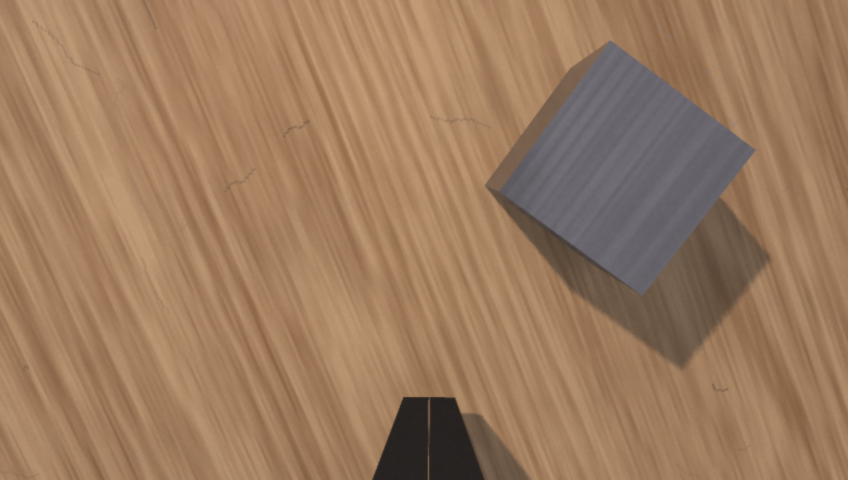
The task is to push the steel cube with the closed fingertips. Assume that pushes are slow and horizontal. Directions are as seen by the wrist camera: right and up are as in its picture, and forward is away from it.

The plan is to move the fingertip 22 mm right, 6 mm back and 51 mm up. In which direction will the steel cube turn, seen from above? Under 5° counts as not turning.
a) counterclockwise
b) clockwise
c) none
b

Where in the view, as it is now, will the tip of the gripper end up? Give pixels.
(528, 183)

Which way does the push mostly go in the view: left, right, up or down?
up

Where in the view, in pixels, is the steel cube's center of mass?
(602, 170)

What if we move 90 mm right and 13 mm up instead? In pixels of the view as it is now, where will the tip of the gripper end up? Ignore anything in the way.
(822, 351)

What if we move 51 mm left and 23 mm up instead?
(207, 306)
